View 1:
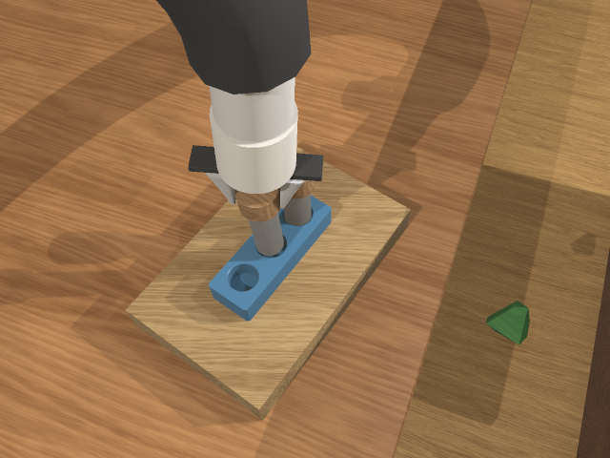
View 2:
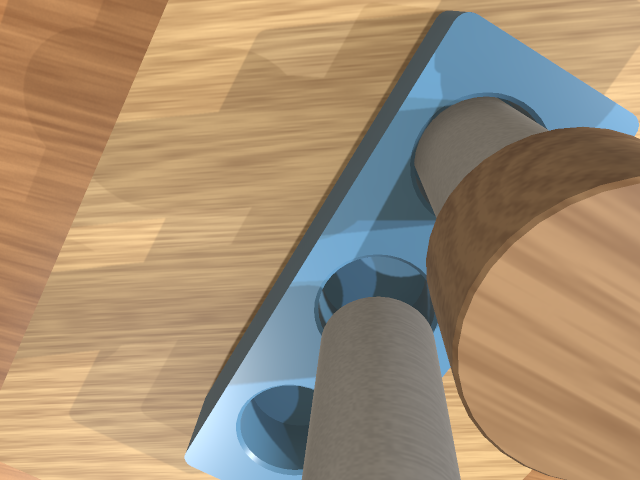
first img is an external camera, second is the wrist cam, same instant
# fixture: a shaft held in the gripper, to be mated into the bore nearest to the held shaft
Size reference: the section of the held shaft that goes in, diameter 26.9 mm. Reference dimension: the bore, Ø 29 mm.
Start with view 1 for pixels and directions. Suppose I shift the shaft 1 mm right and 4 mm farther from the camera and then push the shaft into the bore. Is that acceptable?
Not yet. Tilt the shaft's rear end 2 deg right, pivoting on its tip. Then make that move, and slide it straight in.
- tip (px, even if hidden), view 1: x=270, y=244
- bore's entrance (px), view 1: x=271, y=244
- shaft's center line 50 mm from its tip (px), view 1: x=263, y=216
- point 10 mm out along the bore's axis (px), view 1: x=270, y=238
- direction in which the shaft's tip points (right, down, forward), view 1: [0.07, 0.51, 0.86]
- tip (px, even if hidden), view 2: x=377, y=341
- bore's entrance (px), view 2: x=376, y=311
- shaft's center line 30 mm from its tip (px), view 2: x=379, y=429
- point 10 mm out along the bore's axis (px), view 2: x=378, y=333
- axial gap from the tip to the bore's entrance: 7 mm
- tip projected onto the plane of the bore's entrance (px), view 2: x=376, y=326
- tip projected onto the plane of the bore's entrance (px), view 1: x=270, y=247

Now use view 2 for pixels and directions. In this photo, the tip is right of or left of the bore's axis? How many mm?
0 mm
